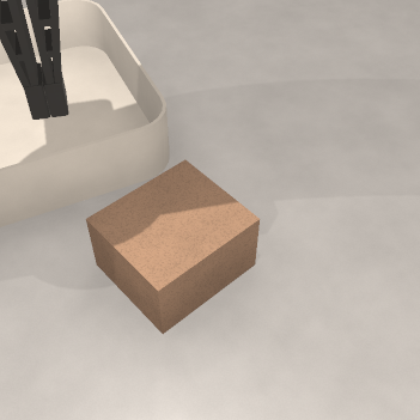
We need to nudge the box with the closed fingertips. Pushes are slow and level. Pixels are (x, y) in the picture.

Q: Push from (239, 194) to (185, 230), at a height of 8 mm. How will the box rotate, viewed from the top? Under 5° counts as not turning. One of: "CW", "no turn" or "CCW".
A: CCW
